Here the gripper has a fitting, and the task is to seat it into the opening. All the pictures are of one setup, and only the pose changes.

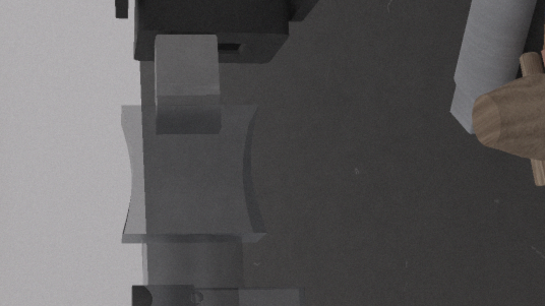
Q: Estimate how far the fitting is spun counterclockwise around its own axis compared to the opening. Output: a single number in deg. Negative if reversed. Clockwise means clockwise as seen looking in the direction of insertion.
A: 1
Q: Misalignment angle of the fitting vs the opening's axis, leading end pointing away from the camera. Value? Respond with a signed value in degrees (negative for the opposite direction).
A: 4
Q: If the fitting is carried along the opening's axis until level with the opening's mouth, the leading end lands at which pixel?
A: (185, 35)

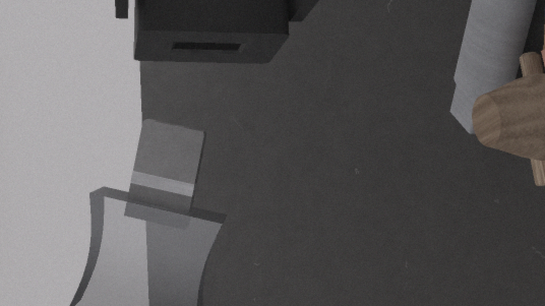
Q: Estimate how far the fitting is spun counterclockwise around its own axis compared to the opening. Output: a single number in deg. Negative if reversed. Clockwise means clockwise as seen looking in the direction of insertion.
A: 12
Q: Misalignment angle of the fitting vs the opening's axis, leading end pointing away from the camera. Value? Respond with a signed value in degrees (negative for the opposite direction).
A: -14
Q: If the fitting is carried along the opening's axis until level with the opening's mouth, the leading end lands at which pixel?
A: (175, 36)

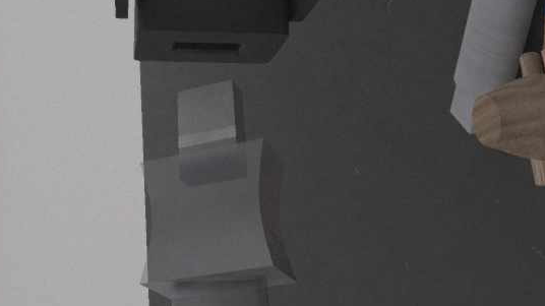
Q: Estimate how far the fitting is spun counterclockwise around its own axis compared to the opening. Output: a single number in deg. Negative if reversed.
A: 30
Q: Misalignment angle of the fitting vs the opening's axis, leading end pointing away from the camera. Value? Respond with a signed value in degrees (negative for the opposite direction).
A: 14
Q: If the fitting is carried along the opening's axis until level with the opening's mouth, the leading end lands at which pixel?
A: (209, 45)

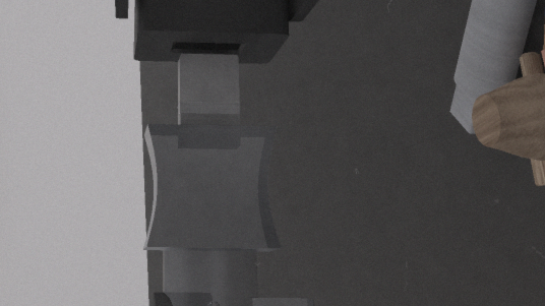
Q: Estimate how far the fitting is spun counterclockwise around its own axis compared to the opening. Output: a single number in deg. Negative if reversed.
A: 0
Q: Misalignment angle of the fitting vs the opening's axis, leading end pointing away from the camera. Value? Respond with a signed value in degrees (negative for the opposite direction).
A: 0
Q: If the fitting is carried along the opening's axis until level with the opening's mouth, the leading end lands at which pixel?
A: (207, 48)

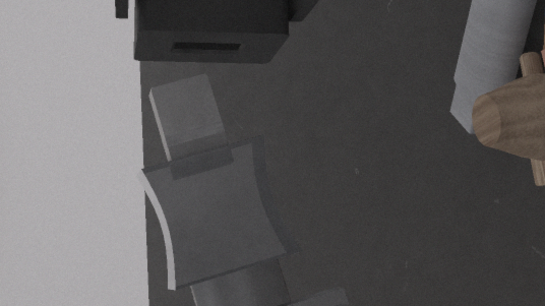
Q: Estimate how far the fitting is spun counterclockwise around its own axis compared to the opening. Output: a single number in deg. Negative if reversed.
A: -2
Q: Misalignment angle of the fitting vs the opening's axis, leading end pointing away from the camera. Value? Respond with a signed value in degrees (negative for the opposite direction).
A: -4
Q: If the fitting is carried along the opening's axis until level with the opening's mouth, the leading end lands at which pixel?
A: (177, 48)

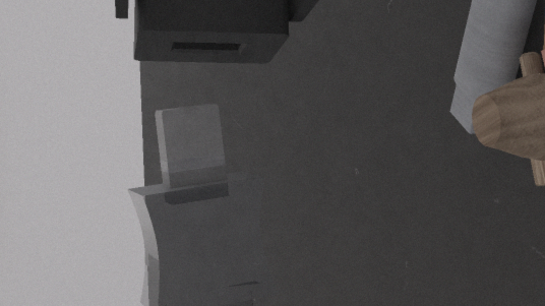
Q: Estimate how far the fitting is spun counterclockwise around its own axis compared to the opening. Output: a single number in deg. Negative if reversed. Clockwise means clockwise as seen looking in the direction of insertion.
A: -11
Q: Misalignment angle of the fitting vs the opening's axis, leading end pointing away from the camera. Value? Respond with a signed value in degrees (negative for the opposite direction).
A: -15
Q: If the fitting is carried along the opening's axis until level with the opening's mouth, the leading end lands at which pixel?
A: (185, 47)

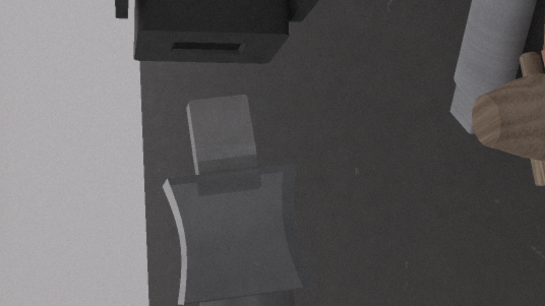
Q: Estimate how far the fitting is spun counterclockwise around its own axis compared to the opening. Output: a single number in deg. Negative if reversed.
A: 0
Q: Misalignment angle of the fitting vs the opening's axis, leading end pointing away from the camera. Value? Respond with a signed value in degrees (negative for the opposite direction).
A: -1
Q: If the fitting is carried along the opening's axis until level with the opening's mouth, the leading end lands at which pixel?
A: (215, 49)

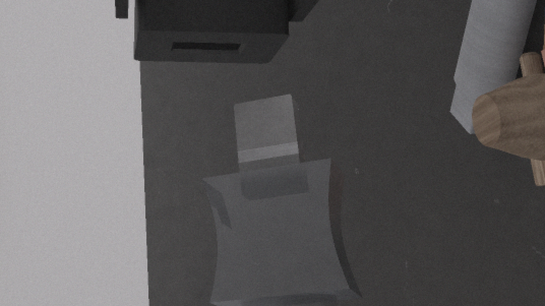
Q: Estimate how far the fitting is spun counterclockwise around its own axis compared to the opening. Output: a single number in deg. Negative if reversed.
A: 26
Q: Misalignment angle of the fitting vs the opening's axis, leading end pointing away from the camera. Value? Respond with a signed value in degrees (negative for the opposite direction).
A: 9
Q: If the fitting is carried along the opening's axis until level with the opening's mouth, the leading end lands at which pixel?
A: (263, 47)
